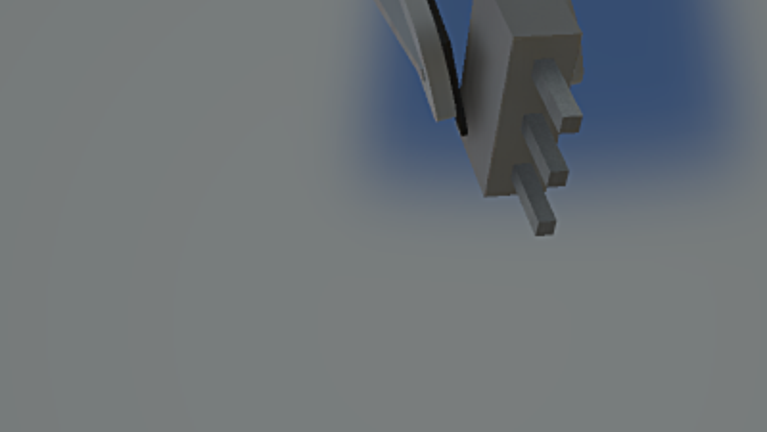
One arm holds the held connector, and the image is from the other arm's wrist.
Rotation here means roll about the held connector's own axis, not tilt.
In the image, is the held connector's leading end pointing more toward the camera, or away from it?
toward
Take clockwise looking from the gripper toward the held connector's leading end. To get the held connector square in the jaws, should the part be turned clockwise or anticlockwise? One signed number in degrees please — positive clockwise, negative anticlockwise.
16
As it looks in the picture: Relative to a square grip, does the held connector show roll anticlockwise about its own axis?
no
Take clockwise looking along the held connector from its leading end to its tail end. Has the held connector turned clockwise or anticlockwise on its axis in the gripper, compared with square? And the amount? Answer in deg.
clockwise, 16°
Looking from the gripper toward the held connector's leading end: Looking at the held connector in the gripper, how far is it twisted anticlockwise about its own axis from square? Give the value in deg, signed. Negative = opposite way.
16
